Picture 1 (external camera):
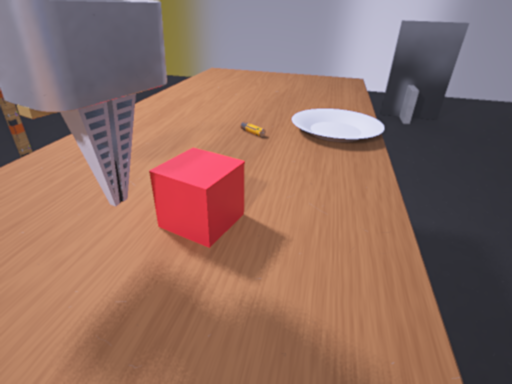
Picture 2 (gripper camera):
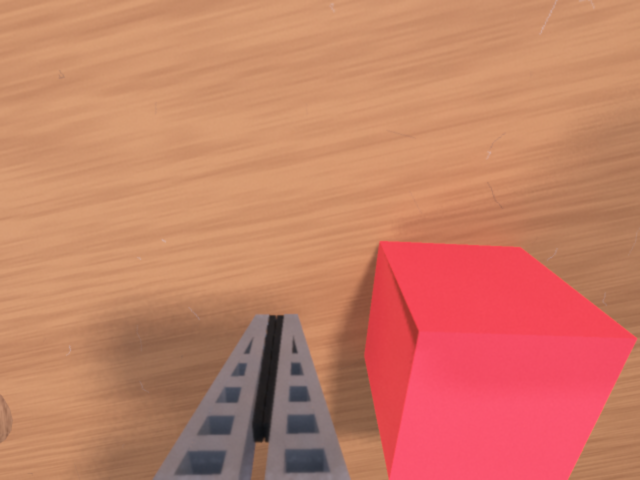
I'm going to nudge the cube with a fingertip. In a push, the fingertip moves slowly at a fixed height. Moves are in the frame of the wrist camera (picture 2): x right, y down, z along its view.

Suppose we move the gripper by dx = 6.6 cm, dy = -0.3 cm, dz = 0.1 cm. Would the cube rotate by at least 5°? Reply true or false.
true

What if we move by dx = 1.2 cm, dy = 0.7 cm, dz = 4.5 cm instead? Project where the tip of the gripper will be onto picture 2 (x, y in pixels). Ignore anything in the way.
(318, 313)

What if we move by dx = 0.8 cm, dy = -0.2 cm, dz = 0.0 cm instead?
(304, 315)

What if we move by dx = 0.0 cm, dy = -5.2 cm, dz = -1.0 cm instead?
(272, 140)

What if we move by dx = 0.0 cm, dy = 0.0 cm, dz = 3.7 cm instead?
(287, 301)
